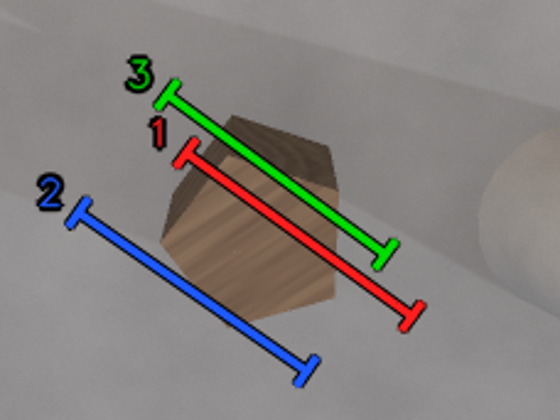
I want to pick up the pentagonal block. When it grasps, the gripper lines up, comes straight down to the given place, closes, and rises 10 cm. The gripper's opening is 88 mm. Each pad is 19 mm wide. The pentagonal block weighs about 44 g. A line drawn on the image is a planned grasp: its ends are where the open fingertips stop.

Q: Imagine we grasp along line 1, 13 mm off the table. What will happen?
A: It's held firmly, and lifts cleanly.
